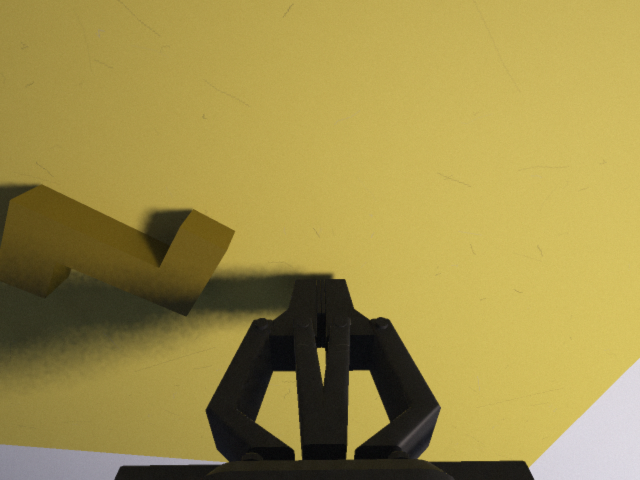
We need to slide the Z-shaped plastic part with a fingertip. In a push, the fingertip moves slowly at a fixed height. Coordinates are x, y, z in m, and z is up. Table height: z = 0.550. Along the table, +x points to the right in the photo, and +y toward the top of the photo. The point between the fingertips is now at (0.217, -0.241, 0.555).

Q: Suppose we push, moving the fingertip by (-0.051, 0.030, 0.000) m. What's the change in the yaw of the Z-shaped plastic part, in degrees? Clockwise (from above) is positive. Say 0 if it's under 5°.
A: -17

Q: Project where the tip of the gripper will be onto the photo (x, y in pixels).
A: (195, 241)

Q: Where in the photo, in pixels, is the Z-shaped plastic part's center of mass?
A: (118, 254)
